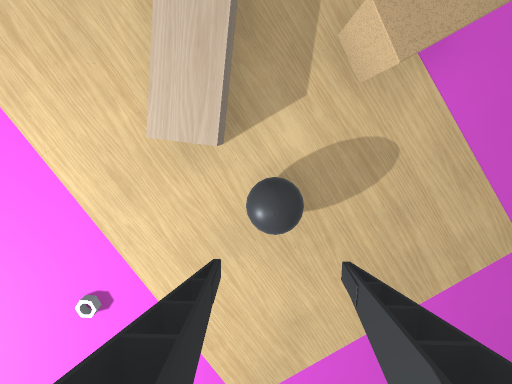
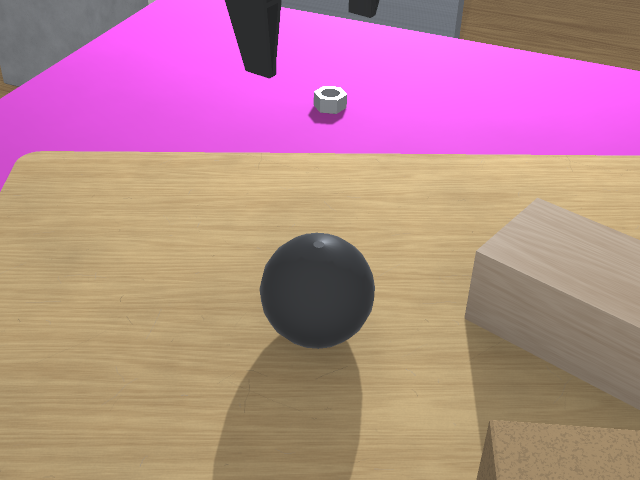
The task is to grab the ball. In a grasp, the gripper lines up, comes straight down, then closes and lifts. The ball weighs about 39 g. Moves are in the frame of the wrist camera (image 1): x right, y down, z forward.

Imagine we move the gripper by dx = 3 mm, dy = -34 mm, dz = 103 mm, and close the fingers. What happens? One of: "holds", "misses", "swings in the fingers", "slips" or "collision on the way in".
holds

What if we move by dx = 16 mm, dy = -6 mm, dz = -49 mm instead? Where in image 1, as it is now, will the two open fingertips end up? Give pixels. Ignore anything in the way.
(250, 288) and (429, 292)

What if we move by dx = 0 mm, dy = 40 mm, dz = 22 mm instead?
(225, 328) and (330, 330)

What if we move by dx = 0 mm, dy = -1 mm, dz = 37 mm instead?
(227, 251) and (324, 253)

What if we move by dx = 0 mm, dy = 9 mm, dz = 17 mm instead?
(224, 276) and (333, 279)

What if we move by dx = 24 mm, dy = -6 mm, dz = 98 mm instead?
(262, 230) and (336, 232)

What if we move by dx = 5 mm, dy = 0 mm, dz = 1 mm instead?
(231, 268) and (351, 270)

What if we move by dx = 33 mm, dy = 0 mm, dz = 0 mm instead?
(286, 268) and (407, 270)

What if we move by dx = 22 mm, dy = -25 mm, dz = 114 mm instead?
(260, 207) and (329, 208)
